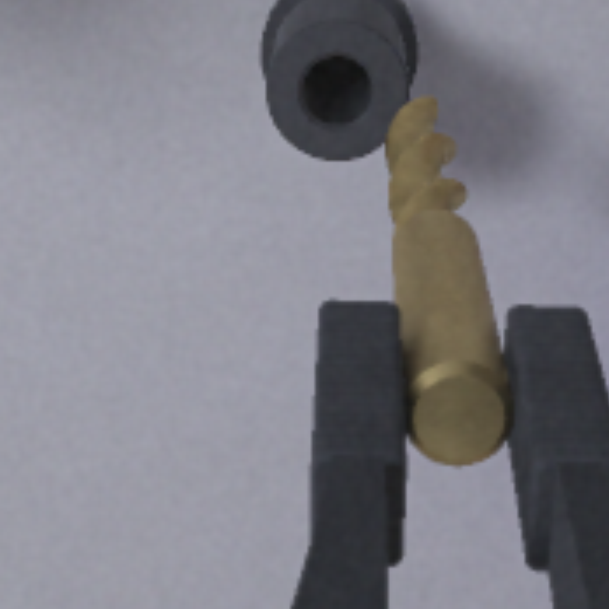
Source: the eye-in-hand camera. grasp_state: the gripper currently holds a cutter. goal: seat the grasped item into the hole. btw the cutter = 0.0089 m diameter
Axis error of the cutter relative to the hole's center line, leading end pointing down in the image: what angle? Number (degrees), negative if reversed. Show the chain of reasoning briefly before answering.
Leading end at (417, 126)
50 mm back along its center line: (432, 228)
If it were straight, that would be at (432, 228)
The difference has a component of 0.0 px up in the image
At about 9.21 px/mm, that's 0.0 / 9.21 = 0.0 mm
Its tail end leans asin(0.0 / 50) = 0° that way
So: 0
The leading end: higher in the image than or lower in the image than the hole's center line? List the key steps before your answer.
Leading end at (417, 126), hole at (337, 91)
Gap along the axis ≈ 8.1 mm
Pushed straight in, it lands at (415, 113)
Its miss has a component of 20.8 px down in the image
Scale that way ≈ 7.41 px/mm
Offset = 20.8 / 7.41 = 2.8 mm
So: Lower
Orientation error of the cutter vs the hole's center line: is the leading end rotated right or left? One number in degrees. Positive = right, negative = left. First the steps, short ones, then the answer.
Leading end at (417, 126)
50 mm back along its center line: (432, 228)
If it were straight, that would be at (432, 228)
The difference has a component of 0.0 px right
At about 9.54 px/mm, that's 0.0 / 9.54 = 0.0 mm
Its tail end leans asin(0.0 / 50) = 0° that way
So: 0
